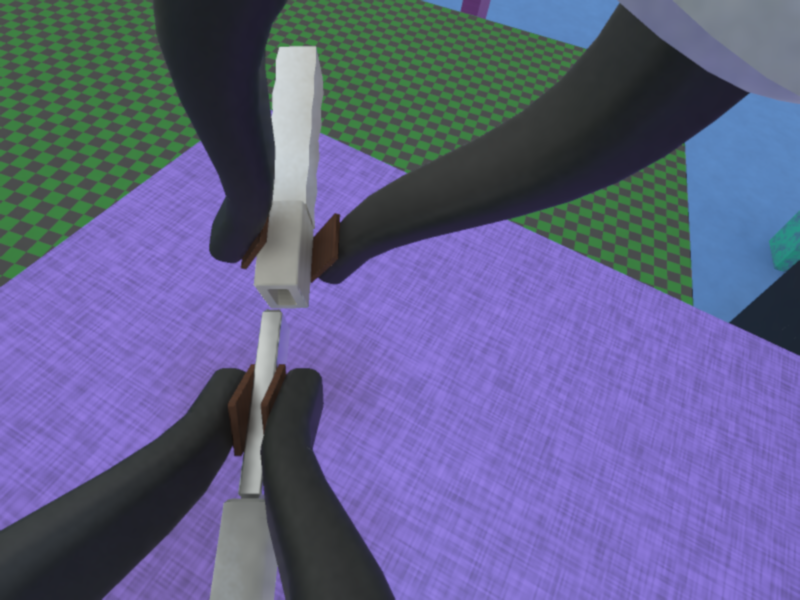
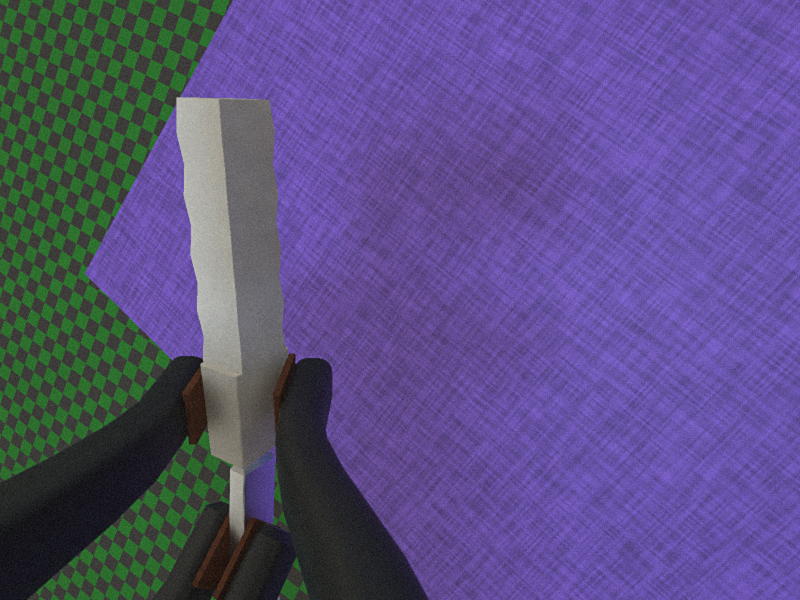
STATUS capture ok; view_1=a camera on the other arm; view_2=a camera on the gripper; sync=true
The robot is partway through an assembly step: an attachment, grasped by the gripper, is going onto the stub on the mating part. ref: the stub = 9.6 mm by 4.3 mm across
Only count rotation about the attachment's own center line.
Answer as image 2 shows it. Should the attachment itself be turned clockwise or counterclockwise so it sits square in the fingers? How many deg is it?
counterclockwise, 30.8°

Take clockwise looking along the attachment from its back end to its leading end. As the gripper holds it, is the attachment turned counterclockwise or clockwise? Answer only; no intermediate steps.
clockwise
